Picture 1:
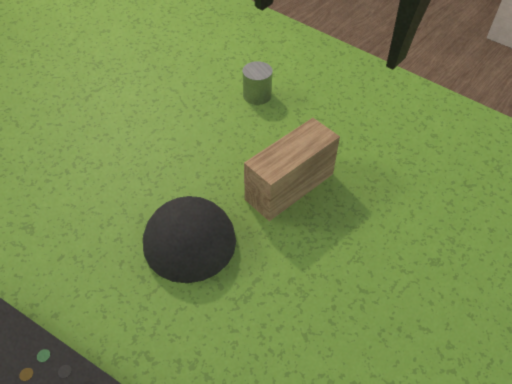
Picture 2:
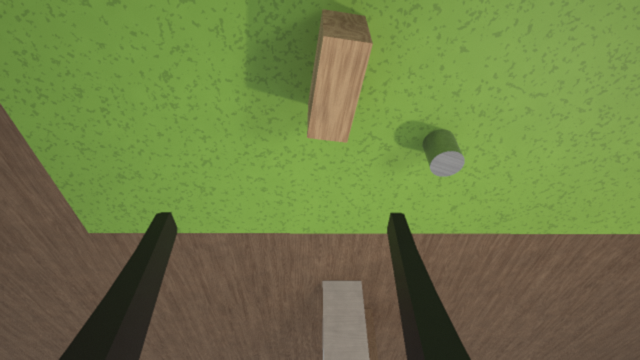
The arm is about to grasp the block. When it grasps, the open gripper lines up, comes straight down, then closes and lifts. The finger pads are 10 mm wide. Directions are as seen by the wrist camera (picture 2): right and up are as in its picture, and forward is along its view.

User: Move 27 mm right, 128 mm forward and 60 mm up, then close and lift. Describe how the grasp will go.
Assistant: It's held firmly, and lifts cleanly.

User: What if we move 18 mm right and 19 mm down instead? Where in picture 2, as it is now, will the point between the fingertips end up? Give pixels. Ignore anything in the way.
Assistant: [334, 276]

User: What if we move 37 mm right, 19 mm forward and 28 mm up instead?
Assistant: [382, 141]
